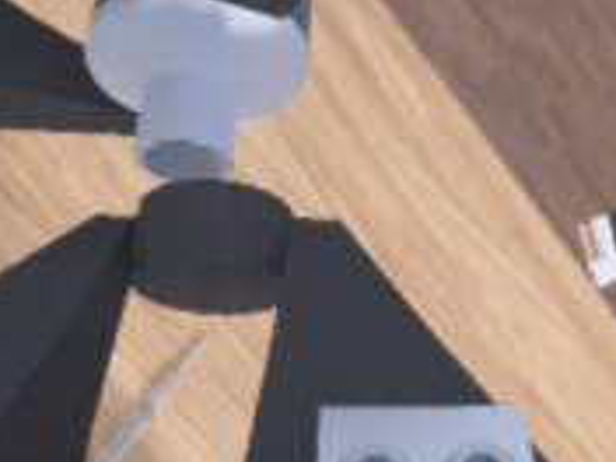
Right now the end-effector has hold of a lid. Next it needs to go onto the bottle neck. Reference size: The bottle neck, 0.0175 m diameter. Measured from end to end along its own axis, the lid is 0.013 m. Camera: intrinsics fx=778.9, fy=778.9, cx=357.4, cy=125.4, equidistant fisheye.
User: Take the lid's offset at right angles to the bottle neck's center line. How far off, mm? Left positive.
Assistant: -6.4 mm
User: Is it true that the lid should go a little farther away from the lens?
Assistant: Yes
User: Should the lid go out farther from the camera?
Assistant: Yes
